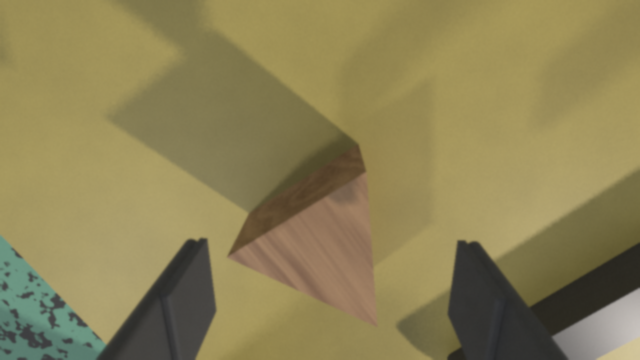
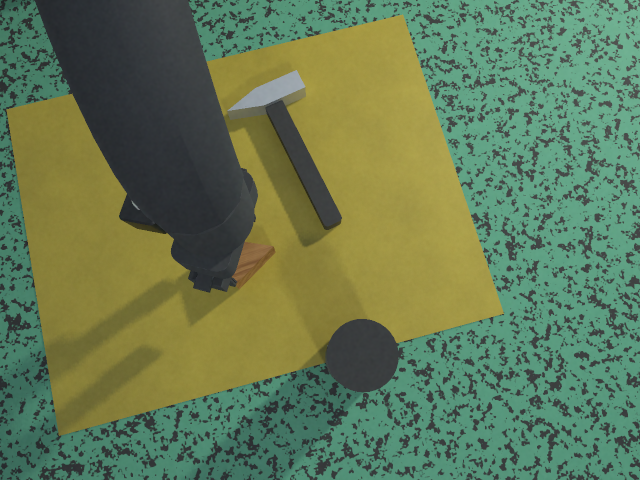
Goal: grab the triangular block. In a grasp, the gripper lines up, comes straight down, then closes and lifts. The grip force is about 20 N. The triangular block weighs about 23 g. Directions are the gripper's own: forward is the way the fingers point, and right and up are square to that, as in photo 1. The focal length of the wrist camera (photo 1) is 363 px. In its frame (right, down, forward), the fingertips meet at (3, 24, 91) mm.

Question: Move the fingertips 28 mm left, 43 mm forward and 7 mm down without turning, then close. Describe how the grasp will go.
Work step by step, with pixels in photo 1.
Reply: Open fingertips: (175, 223) and (335, 224)
Their height above the table: 7 mm
Way in: a finger hits the triangular block at (341, 229).
Answer: A finger hits the triangular block on the way in.
